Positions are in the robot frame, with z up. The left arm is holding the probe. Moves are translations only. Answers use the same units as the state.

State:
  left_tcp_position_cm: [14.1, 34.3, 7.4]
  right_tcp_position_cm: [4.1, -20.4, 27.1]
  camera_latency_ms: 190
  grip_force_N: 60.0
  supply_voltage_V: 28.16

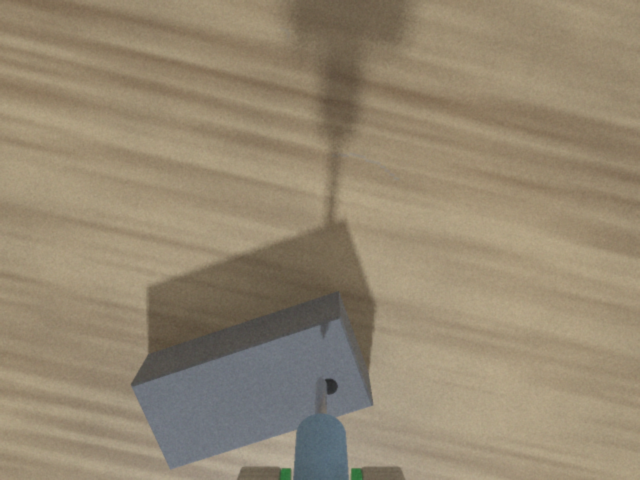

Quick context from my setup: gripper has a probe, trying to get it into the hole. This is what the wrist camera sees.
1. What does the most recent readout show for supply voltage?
28.16 V

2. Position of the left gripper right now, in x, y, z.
[14.1, 34.3, 7.4]

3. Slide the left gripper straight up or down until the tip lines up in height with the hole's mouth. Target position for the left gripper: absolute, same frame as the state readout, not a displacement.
[14.1, 34.3, 6.7]
